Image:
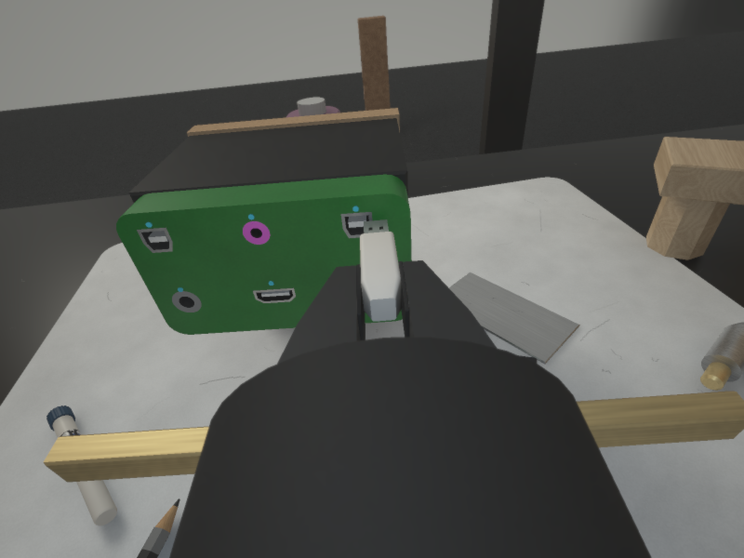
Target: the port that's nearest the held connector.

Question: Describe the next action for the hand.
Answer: Shift the held connector 6.3 mm left. Then slide it straight in.
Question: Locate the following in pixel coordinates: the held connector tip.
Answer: [375, 229]
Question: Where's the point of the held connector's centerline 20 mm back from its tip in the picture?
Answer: [378, 262]
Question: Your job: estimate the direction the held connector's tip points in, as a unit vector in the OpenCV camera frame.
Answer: [-0.04, -0.59, 0.80]
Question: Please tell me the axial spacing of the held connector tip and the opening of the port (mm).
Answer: 2.7
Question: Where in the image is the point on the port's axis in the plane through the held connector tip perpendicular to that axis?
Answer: [357, 229]
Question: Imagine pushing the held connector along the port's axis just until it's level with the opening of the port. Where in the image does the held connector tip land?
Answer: [375, 225]
